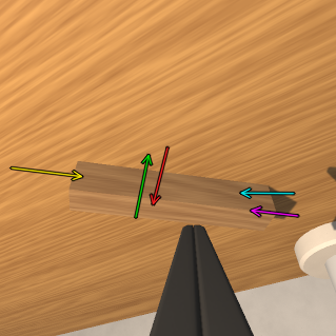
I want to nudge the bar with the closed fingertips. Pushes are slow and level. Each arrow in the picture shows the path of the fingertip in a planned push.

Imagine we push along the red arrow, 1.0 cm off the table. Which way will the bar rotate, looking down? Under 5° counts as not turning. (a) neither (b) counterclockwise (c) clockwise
b
